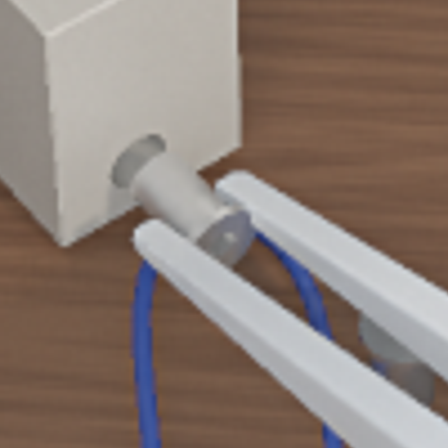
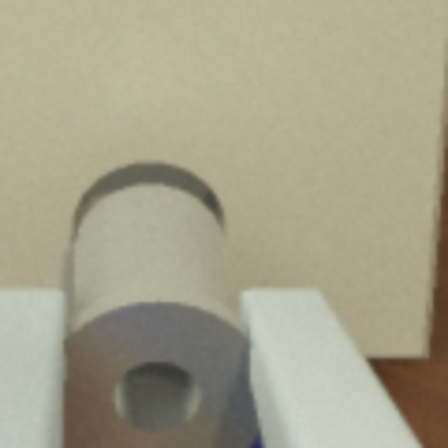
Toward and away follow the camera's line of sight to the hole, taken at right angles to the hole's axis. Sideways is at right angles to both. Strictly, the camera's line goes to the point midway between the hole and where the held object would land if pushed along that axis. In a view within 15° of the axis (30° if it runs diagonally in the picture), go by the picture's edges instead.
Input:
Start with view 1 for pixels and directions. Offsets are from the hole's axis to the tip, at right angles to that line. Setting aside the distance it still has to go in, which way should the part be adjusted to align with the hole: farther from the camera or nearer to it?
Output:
Farther
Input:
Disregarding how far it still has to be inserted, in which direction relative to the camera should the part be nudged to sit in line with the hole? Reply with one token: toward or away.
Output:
away
